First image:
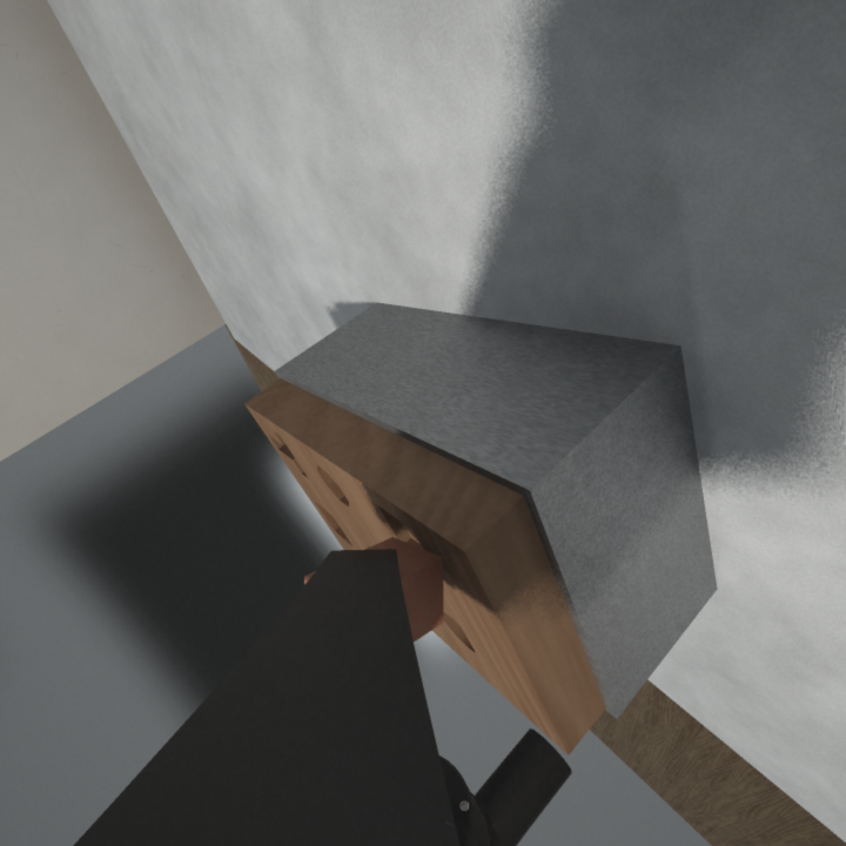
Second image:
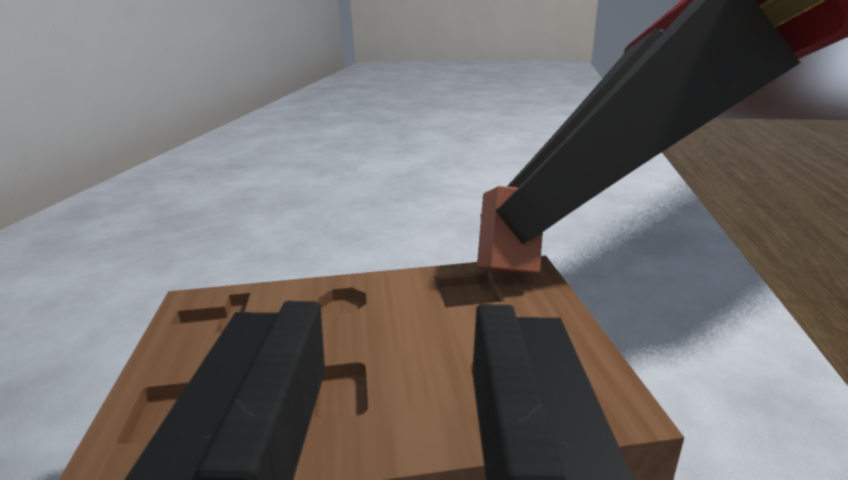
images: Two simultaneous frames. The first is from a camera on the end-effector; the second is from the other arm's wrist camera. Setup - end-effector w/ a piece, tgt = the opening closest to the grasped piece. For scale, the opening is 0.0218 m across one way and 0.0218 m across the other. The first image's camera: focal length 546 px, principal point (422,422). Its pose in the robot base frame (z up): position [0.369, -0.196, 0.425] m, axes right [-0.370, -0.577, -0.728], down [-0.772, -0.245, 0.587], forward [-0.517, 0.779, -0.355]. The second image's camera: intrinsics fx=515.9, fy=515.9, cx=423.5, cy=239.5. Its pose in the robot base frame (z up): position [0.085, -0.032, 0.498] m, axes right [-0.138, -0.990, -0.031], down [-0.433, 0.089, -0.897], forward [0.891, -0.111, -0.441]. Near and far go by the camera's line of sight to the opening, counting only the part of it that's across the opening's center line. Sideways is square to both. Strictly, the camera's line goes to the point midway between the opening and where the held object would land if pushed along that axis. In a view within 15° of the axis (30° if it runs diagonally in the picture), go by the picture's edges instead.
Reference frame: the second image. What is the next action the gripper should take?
Tilt the piece's back end 3° left and 31° toward the camera, pivoting on its tip. Move the piece 15.2 mm left and 4.1 mm toward the camera. Then guide it straight in.
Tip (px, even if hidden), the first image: (419,577)
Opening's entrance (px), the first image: (404,540)
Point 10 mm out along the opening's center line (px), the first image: (380,562)
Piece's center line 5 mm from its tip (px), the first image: (406,584)
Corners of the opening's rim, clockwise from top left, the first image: (372,502), (411,530), (438,578), (399,548)
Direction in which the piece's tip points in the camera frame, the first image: [0.69, -0.18, 0.70]
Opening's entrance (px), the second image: (467,288)
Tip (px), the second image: (506,270)
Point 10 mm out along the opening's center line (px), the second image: (467,265)
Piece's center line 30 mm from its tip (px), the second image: (513,195)
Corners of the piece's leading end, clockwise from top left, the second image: (478,268), (491,268), (537,272), (520,272)
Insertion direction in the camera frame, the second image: [0.03, 0.90, 0.44]
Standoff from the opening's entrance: 6.3 mm
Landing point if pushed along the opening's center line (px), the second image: (506,284)
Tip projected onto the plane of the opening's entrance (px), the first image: (435,562)
